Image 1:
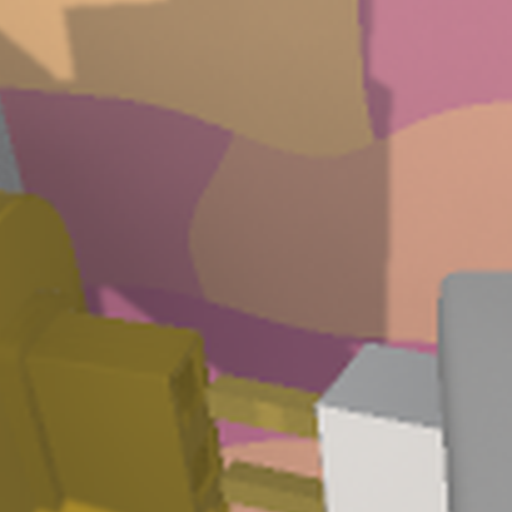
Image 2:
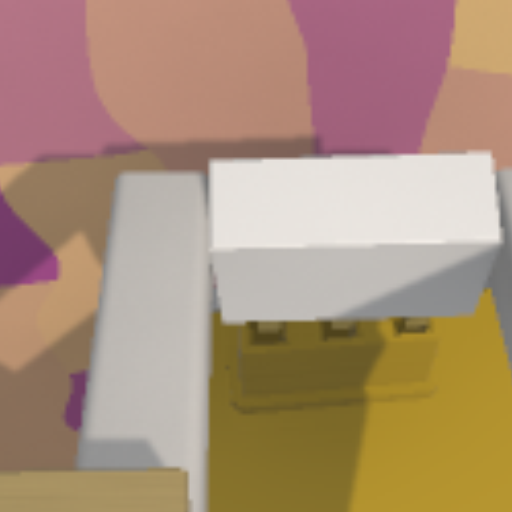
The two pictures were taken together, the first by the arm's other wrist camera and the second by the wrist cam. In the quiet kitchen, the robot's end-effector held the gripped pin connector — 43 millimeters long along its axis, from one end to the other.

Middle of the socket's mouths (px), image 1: [205, 466]
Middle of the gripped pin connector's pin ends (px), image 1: [228, 480]
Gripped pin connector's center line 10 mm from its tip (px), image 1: [303, 497]
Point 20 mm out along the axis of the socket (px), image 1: [363, 493]
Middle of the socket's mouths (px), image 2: [338, 320]
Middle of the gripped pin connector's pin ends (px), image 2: [342, 318]
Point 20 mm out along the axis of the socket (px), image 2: [347, 259]
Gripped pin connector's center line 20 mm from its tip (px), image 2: [346, 270]
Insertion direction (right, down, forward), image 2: [-0.02, 0.52, 0.85]
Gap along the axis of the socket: 4 mm
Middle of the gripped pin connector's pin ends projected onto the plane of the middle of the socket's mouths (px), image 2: [340, 328]
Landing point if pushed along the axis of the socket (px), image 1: [201, 475]
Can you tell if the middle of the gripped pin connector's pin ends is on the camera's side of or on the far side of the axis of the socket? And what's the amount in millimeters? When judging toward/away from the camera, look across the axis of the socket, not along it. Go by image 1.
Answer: 1 mm to the camera's side
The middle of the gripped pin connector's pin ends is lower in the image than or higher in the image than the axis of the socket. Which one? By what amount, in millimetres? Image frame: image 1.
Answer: 1 mm lower
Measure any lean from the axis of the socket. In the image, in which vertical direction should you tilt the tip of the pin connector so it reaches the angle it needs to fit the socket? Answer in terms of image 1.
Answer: Down
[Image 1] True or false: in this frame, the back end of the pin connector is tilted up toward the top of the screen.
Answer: False
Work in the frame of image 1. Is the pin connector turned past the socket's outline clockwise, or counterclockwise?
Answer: clockwise
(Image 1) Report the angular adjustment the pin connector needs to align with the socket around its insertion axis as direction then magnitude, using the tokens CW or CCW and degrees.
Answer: CCW 4
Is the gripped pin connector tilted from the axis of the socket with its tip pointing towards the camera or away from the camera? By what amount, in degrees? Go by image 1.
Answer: 7 deg away
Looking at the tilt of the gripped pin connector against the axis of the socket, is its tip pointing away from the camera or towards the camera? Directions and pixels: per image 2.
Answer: Away
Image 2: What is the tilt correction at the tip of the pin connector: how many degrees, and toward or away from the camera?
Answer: 8° toward the camera
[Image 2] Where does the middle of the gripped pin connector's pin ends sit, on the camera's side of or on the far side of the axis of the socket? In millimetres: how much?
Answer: 1 mm to the camera's side
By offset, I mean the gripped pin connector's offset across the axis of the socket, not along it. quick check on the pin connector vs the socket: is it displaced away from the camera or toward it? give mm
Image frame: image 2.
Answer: toward the camera, 1 mm
